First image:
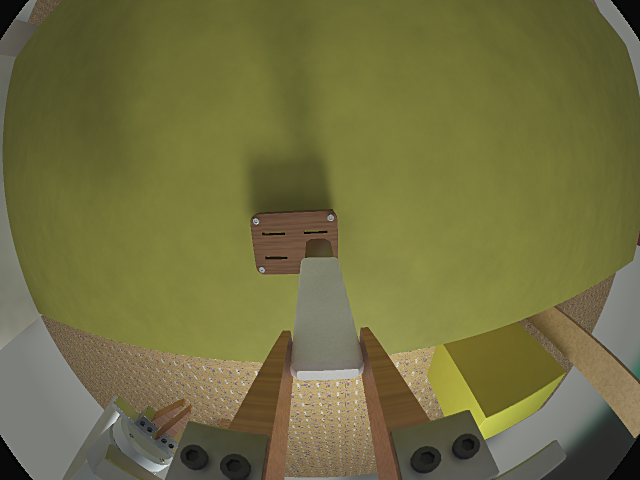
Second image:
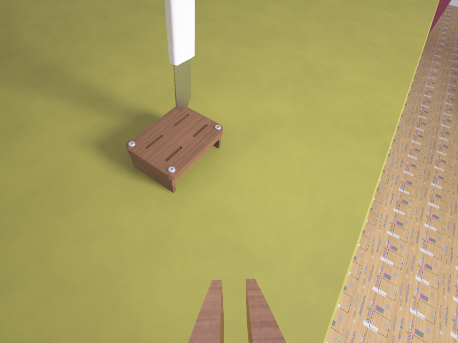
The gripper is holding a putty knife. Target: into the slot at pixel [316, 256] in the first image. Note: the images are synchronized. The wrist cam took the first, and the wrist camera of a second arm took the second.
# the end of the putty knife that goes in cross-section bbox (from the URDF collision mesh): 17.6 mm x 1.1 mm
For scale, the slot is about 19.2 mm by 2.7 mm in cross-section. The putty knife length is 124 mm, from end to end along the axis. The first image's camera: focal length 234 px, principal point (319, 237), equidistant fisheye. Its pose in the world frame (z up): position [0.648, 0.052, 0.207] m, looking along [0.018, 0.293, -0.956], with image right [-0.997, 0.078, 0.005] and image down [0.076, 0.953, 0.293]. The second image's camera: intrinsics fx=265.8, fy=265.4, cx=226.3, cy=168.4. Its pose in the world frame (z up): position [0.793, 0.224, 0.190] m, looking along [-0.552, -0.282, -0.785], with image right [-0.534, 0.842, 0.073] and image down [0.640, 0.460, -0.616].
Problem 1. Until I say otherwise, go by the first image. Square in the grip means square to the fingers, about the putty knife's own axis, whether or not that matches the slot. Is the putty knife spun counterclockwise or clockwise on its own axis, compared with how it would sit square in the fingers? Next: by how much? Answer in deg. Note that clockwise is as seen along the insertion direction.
Clockwise, 2 degrees

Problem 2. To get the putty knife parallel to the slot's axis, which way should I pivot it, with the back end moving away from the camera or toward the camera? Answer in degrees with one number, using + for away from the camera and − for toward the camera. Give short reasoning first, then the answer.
Tip at (318, 239)
50 mm back along its center line: (320, 267)
If it were straight, that would be at (317, 266)
The difference has a component of 1.1 px away from the camera
At about 1.65 px/mm, that's 1.1 / 1.65 = 0.7 mm
Its back end leans asin(0.7 / 50) = 1° that way, so its tip points toward the camera
Answer: -1

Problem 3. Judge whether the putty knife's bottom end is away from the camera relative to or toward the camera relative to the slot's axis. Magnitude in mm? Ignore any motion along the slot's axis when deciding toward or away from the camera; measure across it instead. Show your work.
The first image: tip at (318, 239), slot at (316, 256)
The second image: tip at (183, 108), slot at (200, 130)
Let g be the gap along the axis, d the offset away from the first image's camera, and s the offset to the right in the first image
s ≈ 0.8 mm
In the first image it looks -13.2 mm out along the axis: 0.37 g + 0.93 d - 0.01 s = -13.2
In the second image it looks 18.6 mm out along the axis: 0.72 g - 0.46 d + 0.52 s = 18.6
Solving: g = 12.9 mm, d = -19.3 mm
Answer: Toward, 19.3 mm

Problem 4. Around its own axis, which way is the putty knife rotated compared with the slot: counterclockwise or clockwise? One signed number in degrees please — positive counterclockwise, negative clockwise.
-2

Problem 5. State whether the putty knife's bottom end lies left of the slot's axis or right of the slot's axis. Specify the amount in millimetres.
Right, 0.8 mm

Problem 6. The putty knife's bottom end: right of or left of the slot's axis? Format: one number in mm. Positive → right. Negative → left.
0.8

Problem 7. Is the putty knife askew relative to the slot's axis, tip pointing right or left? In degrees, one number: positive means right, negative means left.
-1
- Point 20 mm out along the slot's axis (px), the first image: (316, 266)
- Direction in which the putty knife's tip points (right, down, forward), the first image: [-0.03, -0.31, 0.95]
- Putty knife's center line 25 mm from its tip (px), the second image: (182, 83)
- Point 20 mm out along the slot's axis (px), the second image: (200, 112)
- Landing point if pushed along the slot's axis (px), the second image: (184, 119)
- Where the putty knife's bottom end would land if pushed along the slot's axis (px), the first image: (318, 234)

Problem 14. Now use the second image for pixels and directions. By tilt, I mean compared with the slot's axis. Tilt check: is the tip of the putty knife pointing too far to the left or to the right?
left

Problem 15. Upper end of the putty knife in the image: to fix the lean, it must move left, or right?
left

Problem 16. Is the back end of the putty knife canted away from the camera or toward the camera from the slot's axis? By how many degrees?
0 degrees
